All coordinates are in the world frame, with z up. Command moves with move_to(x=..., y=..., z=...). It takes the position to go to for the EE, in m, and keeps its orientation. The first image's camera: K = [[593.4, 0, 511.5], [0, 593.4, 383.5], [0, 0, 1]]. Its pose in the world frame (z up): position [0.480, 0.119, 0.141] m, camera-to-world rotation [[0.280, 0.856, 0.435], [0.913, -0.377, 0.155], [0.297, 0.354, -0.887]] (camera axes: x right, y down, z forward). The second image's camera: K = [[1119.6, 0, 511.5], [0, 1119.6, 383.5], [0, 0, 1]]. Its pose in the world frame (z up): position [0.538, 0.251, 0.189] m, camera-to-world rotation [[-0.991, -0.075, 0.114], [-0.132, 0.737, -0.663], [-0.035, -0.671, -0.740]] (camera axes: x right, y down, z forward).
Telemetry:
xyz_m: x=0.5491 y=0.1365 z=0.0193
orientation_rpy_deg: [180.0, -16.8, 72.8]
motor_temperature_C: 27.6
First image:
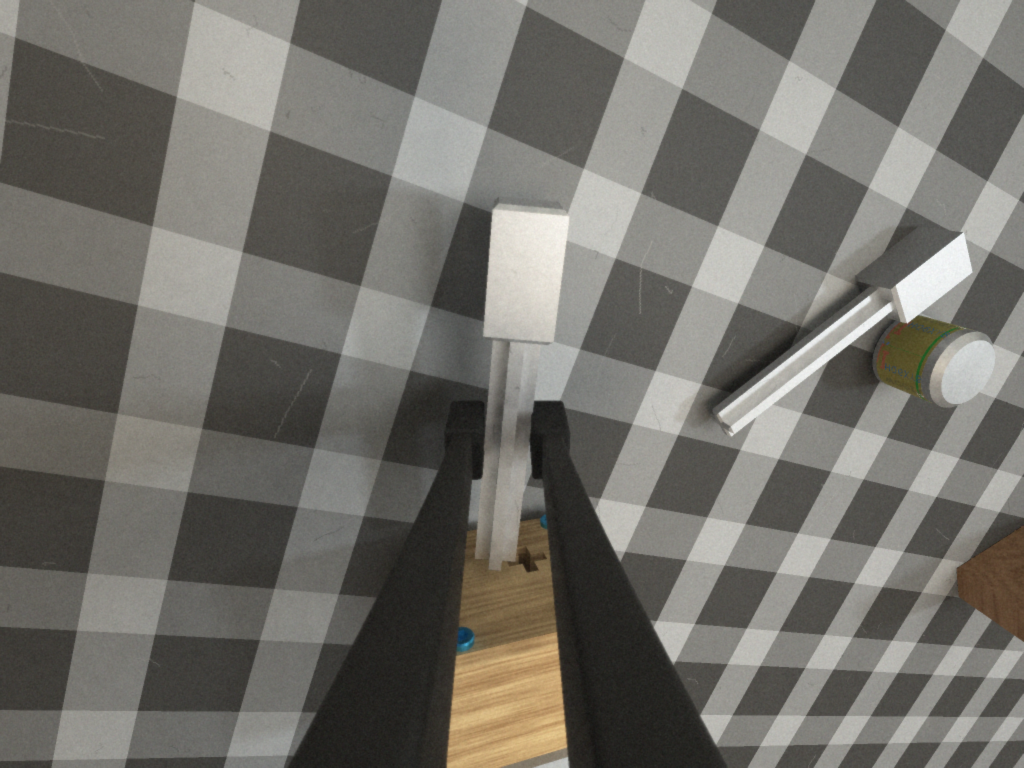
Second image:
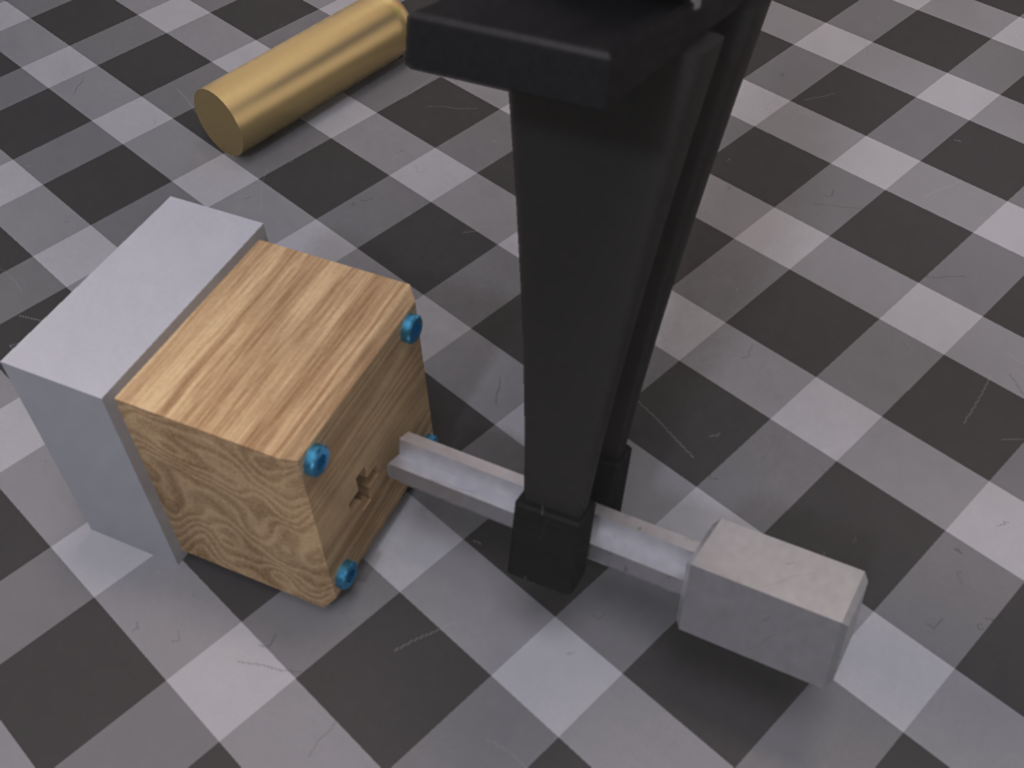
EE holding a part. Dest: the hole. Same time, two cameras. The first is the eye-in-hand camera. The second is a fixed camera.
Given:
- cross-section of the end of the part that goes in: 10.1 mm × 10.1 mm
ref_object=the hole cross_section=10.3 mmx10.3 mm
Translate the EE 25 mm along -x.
move_to(x=0.5241, y=0.1365, z=0.0193)

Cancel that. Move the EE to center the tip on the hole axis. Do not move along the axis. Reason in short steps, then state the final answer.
Now at x=0.5491 y=0.1365 z=0.0193
Move by x=0.0026 y=0.0085 z=-0.0013
x: 0.5491 + 0.0026 = 0.5517
y: 0.1365 + 0.0085 = 0.1450
z: 0.0193 - 0.0013 = 0.0180
=> move_to(x=0.5517, y=0.1450, z=0.0180)
